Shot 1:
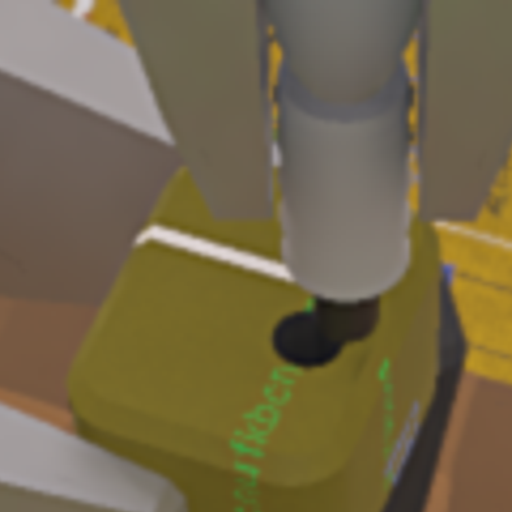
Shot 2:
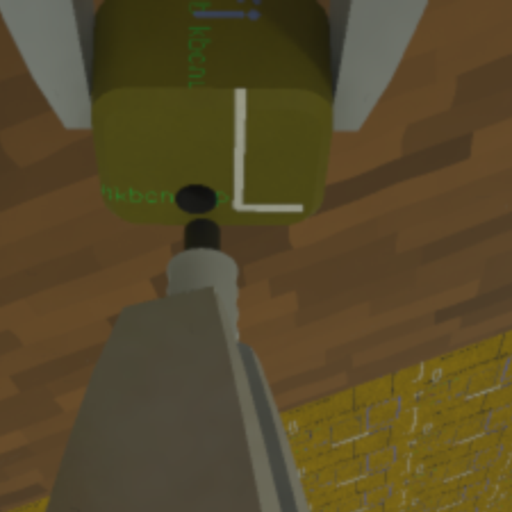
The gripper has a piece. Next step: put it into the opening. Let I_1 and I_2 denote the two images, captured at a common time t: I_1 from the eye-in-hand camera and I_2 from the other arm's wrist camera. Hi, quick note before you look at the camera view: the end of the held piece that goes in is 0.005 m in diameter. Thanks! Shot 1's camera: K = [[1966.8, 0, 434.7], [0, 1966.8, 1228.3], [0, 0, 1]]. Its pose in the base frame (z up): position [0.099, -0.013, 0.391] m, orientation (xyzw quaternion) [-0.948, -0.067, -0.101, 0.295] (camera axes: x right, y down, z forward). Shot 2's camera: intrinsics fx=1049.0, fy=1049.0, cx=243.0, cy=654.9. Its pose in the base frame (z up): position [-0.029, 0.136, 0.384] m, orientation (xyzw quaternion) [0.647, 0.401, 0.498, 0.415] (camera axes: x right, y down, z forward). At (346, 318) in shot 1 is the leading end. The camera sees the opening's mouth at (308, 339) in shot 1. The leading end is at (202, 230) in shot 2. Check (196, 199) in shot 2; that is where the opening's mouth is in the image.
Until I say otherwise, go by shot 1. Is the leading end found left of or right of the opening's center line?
right
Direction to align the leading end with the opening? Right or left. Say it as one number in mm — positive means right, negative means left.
-3.0
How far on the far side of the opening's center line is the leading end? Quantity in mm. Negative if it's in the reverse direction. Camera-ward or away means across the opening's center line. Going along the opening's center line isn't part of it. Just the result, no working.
-0.4
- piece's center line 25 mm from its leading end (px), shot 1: (342, 22)
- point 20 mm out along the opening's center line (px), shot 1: (300, 117)
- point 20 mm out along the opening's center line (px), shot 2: (196, 330)
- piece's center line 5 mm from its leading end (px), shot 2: (202, 261)
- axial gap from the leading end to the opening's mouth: 2.5 mm
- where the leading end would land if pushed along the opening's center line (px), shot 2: (202, 214)
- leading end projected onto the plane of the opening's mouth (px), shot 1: (347, 343)
